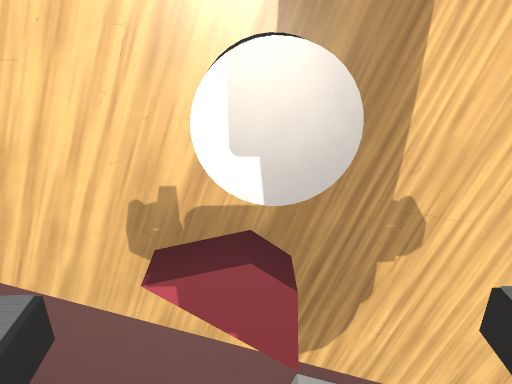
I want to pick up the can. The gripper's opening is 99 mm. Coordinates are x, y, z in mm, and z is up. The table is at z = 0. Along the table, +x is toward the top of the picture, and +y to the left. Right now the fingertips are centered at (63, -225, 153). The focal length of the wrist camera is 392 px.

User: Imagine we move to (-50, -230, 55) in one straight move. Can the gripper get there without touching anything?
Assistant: Yes.

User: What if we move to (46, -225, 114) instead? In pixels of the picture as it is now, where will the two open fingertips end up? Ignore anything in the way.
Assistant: (114, 273) and (408, 268)

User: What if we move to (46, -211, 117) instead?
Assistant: (66, 280) and (367, 274)

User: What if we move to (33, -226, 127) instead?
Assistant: (111, 333) and (420, 327)

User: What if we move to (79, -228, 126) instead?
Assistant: (91, 203) and (454, 198)

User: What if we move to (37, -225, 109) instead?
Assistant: (122, 286) and (398, 281)
